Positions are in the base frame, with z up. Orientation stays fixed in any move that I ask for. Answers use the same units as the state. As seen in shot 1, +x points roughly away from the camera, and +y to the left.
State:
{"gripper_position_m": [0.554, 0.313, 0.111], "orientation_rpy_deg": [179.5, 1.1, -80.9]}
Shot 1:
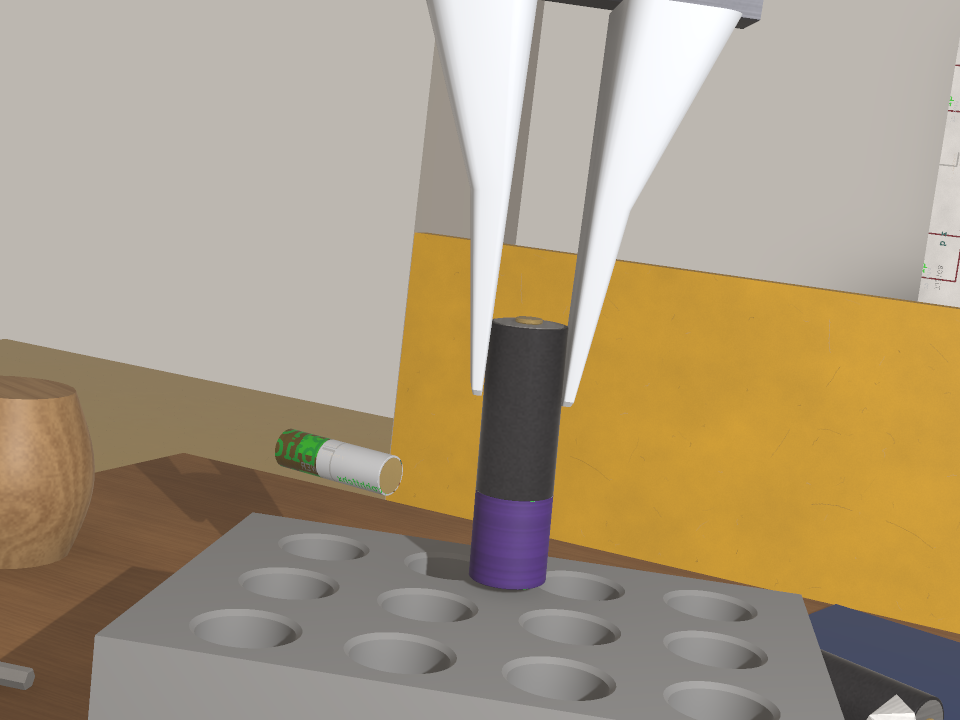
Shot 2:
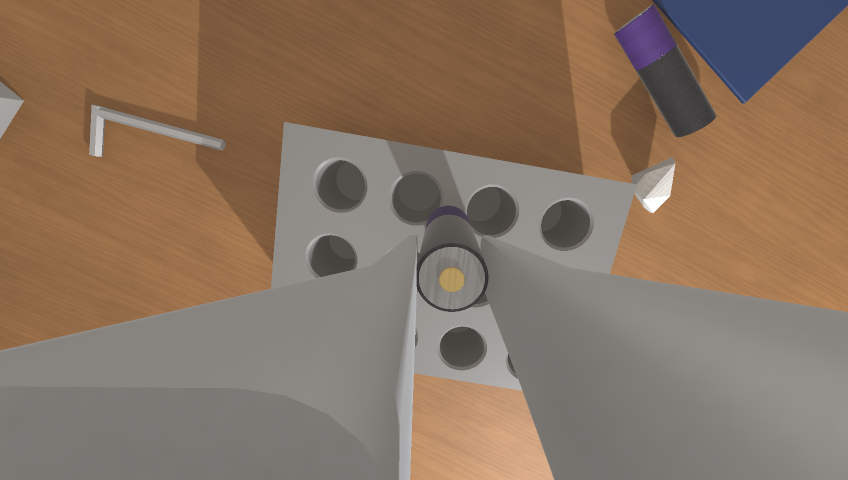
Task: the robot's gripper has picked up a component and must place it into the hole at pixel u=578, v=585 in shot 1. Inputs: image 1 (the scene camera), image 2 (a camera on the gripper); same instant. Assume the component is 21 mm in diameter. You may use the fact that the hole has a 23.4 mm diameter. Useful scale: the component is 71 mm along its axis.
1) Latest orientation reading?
[179.5, 1.1, -80.9]

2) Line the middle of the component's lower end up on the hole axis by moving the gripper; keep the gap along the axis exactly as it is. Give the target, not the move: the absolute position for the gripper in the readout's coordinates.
[0.565, 0.294, 0.111]

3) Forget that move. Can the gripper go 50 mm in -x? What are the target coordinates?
[0.504, 0.313, 0.111]
